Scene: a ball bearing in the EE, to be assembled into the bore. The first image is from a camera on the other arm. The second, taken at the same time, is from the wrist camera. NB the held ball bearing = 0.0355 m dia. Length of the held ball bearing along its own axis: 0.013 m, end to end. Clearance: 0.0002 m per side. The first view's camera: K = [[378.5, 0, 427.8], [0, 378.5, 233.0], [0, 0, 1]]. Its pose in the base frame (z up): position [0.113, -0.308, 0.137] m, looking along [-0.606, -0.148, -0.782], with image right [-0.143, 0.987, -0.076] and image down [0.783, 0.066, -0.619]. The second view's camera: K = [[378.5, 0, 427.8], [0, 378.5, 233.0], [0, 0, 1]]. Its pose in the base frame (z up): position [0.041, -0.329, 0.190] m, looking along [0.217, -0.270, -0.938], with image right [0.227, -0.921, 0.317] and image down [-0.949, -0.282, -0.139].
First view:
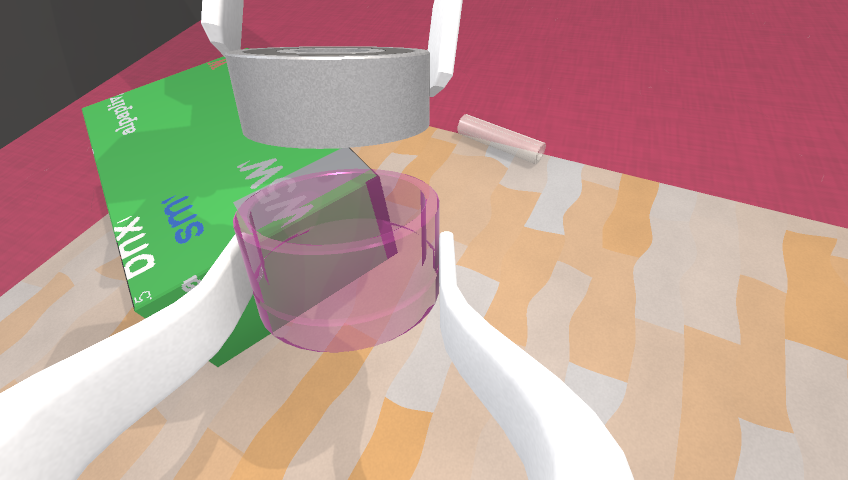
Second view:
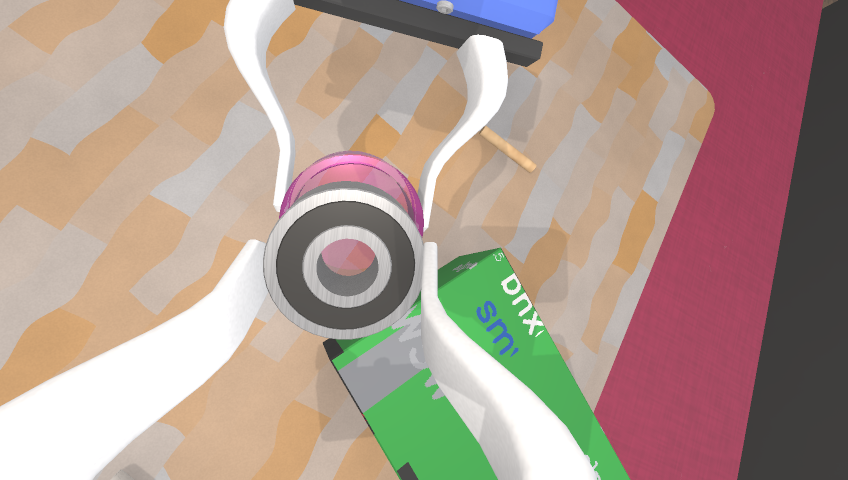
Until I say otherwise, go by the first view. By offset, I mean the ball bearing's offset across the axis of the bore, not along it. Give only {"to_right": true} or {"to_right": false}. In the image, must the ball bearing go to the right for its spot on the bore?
{"to_right": false}
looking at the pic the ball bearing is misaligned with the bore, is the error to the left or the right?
to the right
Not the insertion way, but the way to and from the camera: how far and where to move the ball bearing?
2.6 mm closer to the camera
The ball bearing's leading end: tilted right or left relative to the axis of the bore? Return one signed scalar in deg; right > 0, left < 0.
-1.2
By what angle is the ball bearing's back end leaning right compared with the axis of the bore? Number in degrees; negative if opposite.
1.2
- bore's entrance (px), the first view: [340, 200]
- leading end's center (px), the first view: [339, 123]
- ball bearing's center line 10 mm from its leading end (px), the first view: [334, 68]
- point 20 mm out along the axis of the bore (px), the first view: [326, 101]
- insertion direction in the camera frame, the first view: [0.01, 0.88, 0.48]
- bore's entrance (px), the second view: [354, 226]
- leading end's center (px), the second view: [348, 250]
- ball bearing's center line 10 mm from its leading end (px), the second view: [348, 263]
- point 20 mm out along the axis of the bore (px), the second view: [355, 245]
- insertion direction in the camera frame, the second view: [-0.20, -0.24, 0.95]
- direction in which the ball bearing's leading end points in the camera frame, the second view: [-0.18, -0.25, 0.95]
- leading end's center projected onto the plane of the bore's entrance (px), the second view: [348, 235]
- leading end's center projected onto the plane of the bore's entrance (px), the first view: [348, 195]
